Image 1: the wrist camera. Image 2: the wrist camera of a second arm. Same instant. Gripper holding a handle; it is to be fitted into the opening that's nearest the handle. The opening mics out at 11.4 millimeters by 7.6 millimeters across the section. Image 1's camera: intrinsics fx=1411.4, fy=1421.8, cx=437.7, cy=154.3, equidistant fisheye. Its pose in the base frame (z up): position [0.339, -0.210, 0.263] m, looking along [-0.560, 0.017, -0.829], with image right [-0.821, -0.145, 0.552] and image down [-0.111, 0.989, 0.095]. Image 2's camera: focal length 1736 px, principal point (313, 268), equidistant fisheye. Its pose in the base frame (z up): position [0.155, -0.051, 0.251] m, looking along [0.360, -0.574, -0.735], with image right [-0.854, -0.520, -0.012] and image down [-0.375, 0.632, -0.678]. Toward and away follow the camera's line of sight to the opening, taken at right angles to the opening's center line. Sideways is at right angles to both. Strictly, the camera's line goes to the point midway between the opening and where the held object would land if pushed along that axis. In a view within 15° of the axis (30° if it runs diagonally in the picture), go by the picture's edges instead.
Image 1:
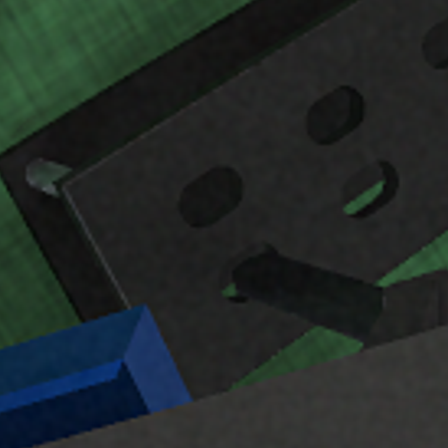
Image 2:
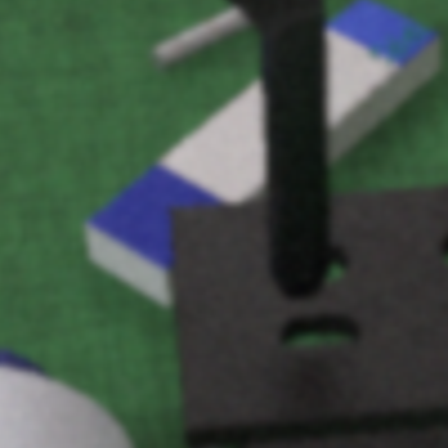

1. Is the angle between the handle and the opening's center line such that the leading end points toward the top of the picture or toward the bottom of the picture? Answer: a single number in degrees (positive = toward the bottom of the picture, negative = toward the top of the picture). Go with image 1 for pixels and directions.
1

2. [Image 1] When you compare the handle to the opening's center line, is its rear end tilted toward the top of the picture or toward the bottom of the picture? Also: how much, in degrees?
1° up

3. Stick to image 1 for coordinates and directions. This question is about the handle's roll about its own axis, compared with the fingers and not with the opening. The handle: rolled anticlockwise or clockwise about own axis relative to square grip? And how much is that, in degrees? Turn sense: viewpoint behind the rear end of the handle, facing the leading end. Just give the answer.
4° anticlockwise

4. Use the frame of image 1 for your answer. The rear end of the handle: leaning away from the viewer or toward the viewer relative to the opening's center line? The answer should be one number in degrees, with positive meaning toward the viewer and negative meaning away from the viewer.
1

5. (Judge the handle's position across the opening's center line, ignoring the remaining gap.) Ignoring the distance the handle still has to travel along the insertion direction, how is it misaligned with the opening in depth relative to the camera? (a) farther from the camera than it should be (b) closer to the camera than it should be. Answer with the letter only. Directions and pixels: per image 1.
b

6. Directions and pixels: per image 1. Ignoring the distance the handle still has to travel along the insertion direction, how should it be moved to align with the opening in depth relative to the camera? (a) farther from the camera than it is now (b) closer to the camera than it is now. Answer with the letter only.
a

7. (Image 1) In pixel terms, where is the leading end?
(246, 270)

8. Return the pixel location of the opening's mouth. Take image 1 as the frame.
(250, 272)

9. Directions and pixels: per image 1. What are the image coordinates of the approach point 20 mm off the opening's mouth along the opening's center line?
(310, 295)

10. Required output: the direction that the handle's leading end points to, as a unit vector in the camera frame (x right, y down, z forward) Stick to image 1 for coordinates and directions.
[-0.54, -0.08, 0.84]

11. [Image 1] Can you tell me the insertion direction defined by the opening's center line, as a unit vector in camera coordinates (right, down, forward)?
[-0.55, -0.10, 0.83]

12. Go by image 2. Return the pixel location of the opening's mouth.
(320, 334)

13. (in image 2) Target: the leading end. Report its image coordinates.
(300, 292)

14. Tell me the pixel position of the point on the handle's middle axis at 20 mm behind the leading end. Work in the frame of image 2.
(297, 187)

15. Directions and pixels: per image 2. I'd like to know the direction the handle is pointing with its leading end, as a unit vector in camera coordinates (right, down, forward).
[0.01, 0.69, 0.72]

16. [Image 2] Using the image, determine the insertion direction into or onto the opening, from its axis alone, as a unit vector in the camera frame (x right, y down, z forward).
[0.01, 0.68, 0.74]

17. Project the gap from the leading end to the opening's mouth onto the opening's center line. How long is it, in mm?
5.8 mm

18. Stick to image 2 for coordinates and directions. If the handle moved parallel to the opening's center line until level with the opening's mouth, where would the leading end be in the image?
(301, 319)

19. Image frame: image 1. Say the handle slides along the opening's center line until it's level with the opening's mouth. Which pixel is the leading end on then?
(230, 263)

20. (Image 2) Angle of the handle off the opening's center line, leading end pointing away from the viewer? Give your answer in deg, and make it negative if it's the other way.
-1
